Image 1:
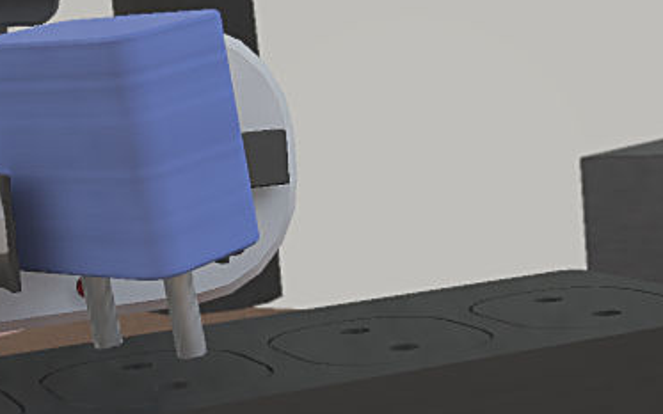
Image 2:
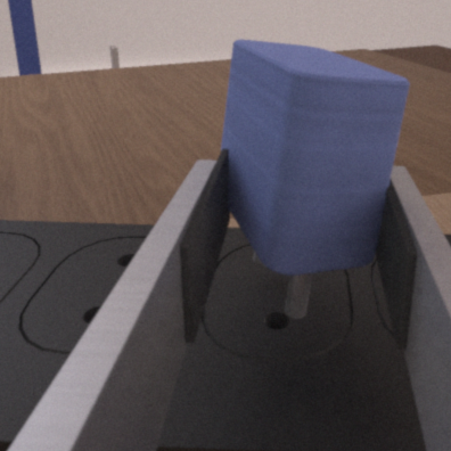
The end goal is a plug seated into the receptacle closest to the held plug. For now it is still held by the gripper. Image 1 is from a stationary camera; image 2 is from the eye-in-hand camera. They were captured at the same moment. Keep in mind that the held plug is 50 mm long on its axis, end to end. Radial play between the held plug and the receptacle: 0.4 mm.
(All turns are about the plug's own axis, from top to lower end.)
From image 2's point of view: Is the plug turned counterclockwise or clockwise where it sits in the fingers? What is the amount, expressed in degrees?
counterclockwise, 25°
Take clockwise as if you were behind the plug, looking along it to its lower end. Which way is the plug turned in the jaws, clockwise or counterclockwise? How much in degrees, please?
counterclockwise, 25°
